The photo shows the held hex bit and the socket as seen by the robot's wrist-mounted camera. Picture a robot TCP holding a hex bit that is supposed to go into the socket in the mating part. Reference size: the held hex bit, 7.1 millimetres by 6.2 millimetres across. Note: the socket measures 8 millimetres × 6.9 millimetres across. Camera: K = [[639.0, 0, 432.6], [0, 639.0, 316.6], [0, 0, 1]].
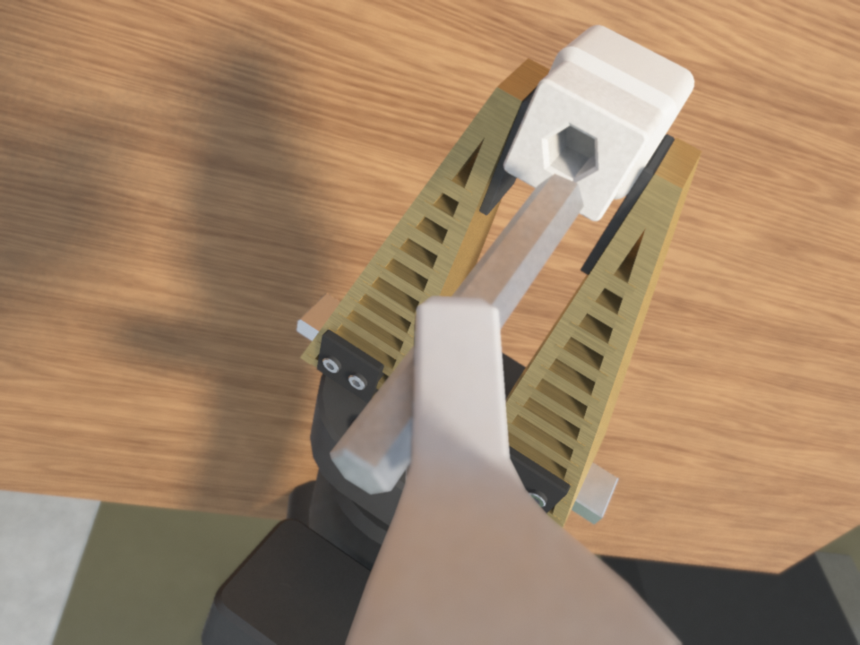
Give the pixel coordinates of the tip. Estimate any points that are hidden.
(561, 193)
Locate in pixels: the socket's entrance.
(570, 154)
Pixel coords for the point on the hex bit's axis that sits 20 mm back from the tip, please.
(496, 283)
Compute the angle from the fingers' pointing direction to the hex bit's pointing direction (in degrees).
31
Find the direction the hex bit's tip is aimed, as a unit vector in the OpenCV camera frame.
[0.51, -0.66, 0.56]
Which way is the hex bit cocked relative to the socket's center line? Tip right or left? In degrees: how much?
3 deg right
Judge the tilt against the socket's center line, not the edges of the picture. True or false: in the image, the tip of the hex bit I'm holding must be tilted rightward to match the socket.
False
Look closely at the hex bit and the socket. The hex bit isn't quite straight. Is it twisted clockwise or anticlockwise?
anticlockwise
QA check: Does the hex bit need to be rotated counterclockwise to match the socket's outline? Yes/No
No
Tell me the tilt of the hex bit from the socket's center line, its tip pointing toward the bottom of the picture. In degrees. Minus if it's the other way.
-9
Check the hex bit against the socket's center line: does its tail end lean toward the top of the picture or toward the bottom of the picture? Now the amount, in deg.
9 deg down
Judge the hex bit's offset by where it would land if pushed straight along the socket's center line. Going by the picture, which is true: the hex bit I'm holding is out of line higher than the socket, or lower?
lower
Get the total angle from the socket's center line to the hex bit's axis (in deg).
10
